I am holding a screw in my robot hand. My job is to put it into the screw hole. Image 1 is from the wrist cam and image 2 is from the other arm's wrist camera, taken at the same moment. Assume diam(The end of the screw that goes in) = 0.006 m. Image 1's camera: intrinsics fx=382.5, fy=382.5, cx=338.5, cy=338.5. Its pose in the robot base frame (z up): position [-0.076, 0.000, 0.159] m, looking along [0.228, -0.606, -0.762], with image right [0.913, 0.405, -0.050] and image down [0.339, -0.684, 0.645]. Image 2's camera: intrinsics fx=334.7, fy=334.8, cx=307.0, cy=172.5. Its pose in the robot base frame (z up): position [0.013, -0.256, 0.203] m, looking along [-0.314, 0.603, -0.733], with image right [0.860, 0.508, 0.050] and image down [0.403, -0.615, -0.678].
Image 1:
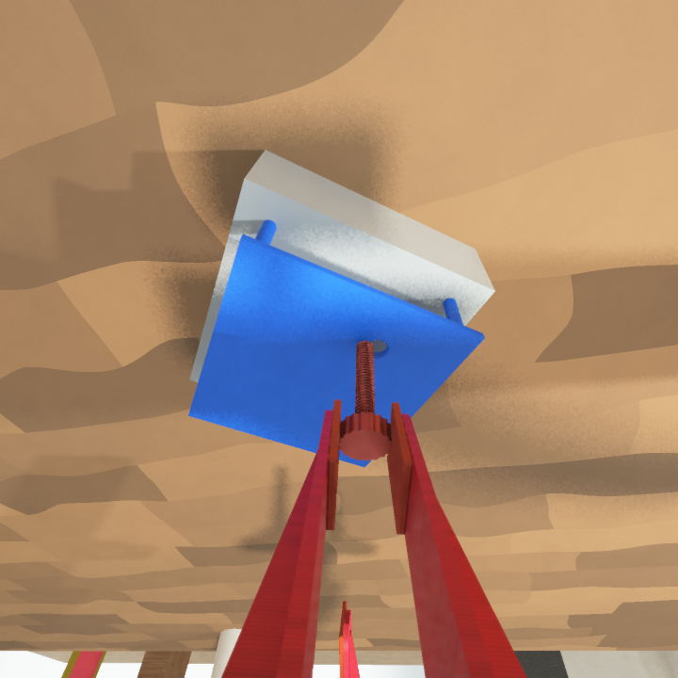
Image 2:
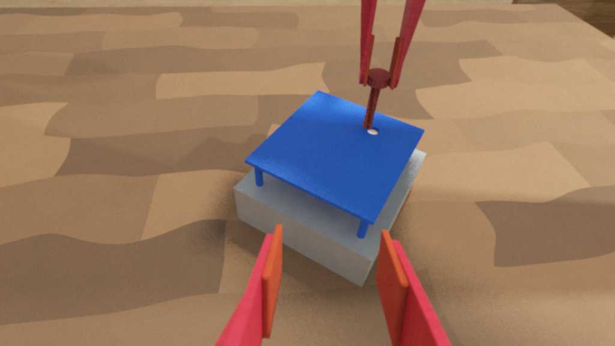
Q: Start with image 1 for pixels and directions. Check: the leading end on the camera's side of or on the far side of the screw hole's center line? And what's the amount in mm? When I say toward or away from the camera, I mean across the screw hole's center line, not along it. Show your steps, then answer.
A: Image 1: leading end at (364, 346), screw hole at (377, 349)
Image 2: leading end at (366, 126), screw hole at (373, 130)
Let g be the gap along the axis, d the offset away from image 1's camera, and s the offset to the right in image 1
s ≈ -4.2 mm
In image 1 it looks -1.1 mm out along the axis: 0.67 g + 0.75 d + 0.02 s = -1.1
In image 2 it looks 1.4 mm out along the axis: 0.78 g - 0.6 d + 0.15 s = 1.4
Solving: g = 0.9 mm, d = -2.2 mm
Answer: Camera's side, 2.2 mm
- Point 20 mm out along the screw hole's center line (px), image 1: (378, 392)
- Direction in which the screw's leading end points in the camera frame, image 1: [0.05, -0.65, 0.76]
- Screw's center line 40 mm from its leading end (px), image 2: (379, 74)
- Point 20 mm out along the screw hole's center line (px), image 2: (379, 105)
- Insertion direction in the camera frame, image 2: [-0.05, 0.68, 0.73]
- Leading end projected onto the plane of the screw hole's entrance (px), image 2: (366, 127)
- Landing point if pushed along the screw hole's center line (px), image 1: (364, 344)
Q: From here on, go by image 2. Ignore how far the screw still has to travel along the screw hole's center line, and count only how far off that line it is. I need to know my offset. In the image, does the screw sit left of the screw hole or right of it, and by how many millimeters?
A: Left of it, 4.6 mm
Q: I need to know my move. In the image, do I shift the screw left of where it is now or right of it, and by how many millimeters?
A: Right of it, 4.6 mm
